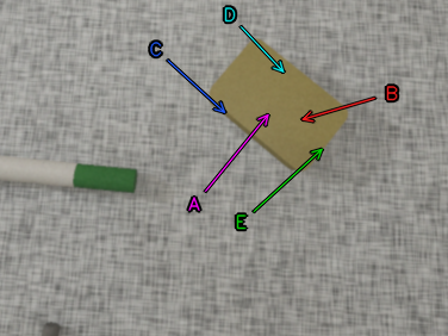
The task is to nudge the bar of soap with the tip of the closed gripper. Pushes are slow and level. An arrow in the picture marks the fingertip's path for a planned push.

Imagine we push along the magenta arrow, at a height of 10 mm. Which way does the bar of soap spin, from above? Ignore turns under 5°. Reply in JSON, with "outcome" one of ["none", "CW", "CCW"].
{"outcome": "none"}
